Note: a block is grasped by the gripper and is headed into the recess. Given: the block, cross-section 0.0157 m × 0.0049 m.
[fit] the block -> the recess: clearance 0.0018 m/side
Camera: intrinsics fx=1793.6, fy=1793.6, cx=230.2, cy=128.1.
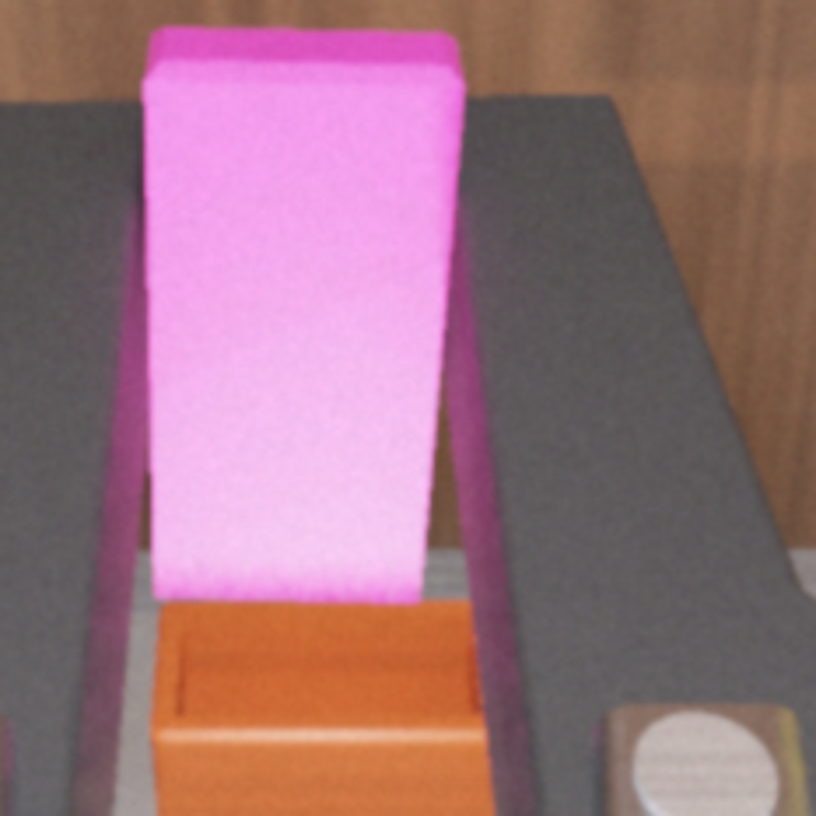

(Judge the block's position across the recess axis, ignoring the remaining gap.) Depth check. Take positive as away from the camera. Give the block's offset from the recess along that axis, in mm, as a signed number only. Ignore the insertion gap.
-1.9
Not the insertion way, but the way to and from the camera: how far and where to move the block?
1.9 mm farther from the camera
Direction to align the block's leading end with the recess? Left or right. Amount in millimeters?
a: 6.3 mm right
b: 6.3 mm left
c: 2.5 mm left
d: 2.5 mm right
d
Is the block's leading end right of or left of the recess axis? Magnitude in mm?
2.5 mm left
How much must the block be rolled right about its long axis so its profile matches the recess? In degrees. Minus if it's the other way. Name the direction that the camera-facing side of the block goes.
0
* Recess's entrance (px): [327, 663]
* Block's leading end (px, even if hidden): [286, 578]
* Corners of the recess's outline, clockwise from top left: [182, 614], [470, 614], [482, 715], [175, 715]
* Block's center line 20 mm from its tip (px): [295, 317]
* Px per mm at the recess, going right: 15.5
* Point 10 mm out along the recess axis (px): [326, 550]
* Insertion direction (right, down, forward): [0.03, 0.85, 0.52]
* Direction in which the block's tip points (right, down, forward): [-0.01, 0.85, 0.52]
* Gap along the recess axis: 9.5 mm
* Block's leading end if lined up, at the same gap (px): [326, 556]
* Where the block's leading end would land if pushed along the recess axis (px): [288, 685]
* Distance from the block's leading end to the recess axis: 3.1 mm
